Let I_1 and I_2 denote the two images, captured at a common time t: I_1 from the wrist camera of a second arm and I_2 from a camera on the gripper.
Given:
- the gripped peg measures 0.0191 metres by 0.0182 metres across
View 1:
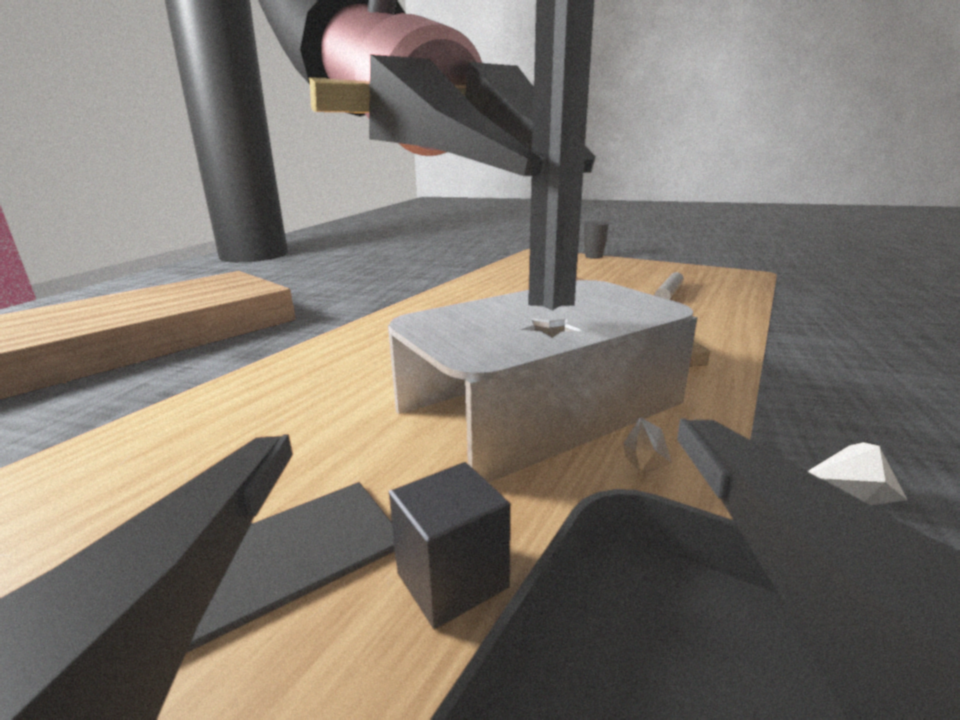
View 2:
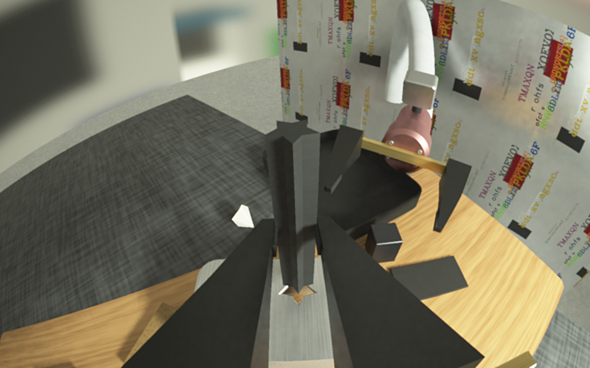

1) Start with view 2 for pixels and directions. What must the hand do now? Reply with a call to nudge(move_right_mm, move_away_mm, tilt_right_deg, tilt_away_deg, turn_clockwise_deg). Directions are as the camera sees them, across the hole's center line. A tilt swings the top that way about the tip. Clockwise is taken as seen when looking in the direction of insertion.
nudge(-0.3, -0.1, 0, 0, 0)
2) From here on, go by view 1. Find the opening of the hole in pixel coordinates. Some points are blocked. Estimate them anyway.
[550, 326]
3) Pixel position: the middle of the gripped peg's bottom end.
[550, 303]
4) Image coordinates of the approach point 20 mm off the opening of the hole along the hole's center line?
[552, 280]
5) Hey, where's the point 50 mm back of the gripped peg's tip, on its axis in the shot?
[556, 175]
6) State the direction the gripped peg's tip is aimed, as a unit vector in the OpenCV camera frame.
[0.01, 0.92, 0.40]
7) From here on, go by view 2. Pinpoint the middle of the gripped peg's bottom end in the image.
[297, 280]
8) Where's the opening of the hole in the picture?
[297, 288]
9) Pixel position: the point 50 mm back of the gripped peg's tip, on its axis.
[296, 231]
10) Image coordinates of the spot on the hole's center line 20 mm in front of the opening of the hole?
[297, 273]
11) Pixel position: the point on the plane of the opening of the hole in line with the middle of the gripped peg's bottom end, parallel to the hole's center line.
[298, 287]
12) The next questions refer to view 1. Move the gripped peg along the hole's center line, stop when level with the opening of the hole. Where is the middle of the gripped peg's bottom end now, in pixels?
[549, 326]
